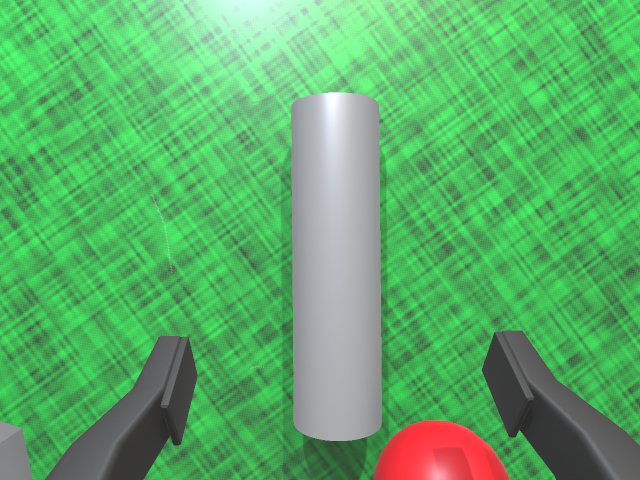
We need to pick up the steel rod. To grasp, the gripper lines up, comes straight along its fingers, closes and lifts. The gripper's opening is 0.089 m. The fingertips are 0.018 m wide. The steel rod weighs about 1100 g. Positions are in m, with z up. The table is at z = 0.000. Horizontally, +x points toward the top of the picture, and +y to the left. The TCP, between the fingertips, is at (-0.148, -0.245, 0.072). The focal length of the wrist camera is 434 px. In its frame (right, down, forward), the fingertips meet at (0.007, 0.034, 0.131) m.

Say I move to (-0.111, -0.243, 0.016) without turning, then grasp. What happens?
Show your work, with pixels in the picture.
Open fingertips: (224, 234) and (429, 232)
Their height above the table: 0.016 m
Way in: clear.
The fingers overlap it by 0.032 m from their tips.
Width at the pads: 0.037 m
Once gripped, the pads press on it head-on.
Weight: about 1100 g
Center of mass: (336, 263)
The pads can hold that.
Answer: It's held firmly, and lifts cleanly.

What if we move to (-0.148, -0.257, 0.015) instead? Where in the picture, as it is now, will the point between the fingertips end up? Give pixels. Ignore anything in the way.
(359, 319)

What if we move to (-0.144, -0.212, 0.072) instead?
(232, 340)

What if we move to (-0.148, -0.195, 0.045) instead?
(198, 335)

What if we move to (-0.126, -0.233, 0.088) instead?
(300, 286)

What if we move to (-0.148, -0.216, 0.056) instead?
(250, 342)

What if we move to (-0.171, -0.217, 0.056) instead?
(255, 411)
